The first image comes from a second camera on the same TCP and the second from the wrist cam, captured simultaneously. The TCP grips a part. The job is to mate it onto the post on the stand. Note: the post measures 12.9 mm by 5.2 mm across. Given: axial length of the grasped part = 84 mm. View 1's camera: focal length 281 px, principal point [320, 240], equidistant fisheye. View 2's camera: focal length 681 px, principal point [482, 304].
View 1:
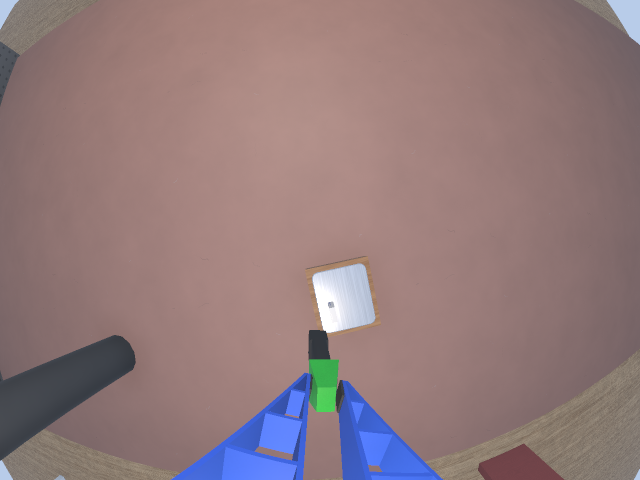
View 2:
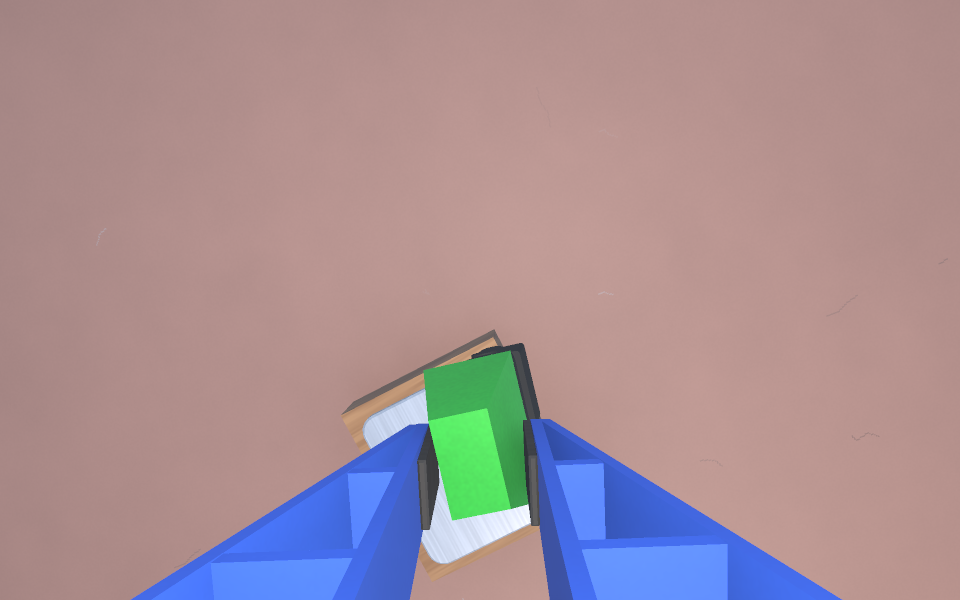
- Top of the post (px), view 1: [333, 315]
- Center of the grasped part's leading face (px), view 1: [317, 342]
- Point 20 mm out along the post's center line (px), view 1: [334, 321]
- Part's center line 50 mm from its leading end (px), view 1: [321, 371]
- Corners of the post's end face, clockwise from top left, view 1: [328, 308], [334, 307], [337, 321], [331, 323]
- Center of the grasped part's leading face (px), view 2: [508, 384]
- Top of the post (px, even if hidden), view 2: [484, 459]
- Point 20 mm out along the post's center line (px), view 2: [482, 483]
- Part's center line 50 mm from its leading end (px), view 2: [490, 421]
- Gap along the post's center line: 6 mm
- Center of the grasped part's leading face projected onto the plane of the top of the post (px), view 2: [508, 379]
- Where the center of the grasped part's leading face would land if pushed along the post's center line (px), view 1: [317, 339]

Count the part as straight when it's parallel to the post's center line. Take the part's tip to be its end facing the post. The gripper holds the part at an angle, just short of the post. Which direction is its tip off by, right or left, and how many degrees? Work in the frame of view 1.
Left, 3 degrees

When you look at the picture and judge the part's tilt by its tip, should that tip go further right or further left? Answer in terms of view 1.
The tip should go further right.

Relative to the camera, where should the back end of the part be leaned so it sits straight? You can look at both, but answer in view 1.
Toward the camera

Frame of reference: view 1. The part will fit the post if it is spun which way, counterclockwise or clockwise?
counterclockwise

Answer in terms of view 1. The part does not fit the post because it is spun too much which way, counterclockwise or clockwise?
clockwise

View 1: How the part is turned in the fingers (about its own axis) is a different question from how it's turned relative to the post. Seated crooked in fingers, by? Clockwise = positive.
-11°

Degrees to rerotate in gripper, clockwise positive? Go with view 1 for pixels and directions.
+11°

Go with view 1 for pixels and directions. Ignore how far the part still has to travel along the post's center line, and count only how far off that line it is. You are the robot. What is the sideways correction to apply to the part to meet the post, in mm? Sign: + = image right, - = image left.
+15 mm

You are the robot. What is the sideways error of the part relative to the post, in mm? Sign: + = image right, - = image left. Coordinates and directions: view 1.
-15 mm

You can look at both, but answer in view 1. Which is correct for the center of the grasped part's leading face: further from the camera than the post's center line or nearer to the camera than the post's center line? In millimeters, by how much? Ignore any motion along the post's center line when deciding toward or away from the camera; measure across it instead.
Further, 20 mm
